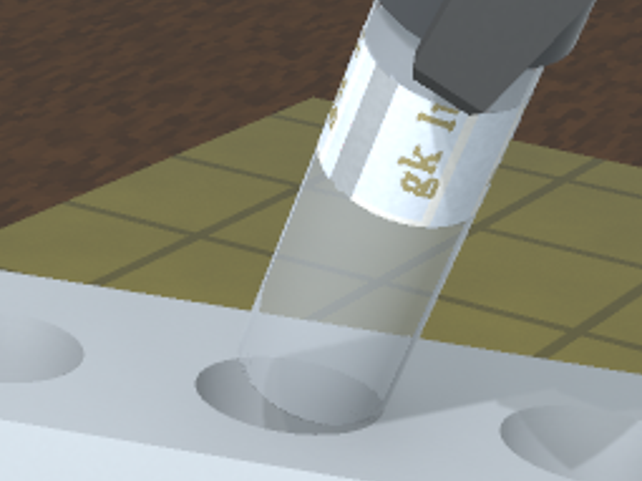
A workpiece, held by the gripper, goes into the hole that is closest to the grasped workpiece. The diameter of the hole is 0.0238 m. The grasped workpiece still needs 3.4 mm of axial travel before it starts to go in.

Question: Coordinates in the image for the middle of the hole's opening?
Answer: (289, 394)
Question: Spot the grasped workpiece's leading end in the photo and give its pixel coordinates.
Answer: (313, 373)
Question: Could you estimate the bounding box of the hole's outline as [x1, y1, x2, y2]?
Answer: [195, 356, 383, 435]
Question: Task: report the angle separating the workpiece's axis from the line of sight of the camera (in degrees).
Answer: 50
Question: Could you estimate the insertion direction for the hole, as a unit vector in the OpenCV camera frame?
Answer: [-0.11, 0.91, 0.40]
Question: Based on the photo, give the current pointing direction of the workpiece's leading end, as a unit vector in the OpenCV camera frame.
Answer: [-0.25, 0.70, 0.66]
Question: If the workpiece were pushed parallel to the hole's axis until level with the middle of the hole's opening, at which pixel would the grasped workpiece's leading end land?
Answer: (309, 398)
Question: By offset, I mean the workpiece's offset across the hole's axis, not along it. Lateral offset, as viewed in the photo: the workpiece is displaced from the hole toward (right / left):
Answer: Right
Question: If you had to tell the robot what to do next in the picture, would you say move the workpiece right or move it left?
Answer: I'd say move it left.
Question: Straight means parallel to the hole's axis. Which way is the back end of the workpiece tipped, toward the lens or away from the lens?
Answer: Toward the lens
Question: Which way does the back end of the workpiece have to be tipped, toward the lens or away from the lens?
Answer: Away from the lens
